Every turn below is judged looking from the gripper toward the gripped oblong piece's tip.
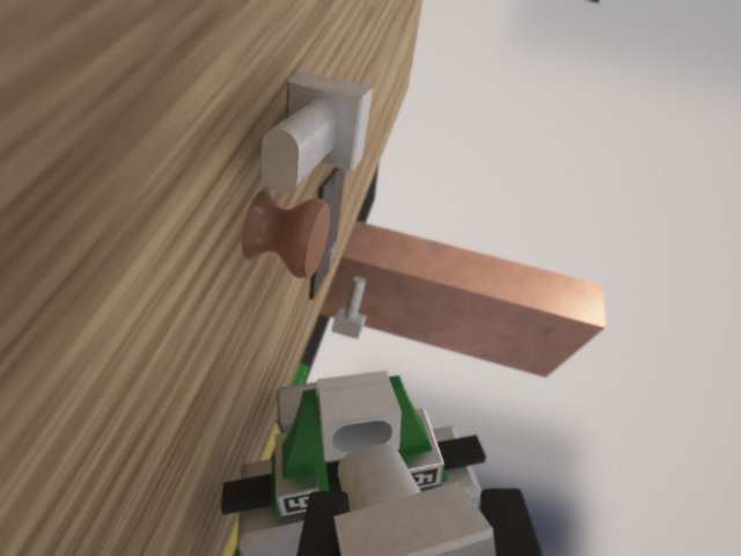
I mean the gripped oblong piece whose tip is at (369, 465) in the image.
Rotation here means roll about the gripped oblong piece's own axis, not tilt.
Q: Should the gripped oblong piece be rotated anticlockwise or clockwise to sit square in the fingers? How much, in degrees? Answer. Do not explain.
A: 5° clockwise
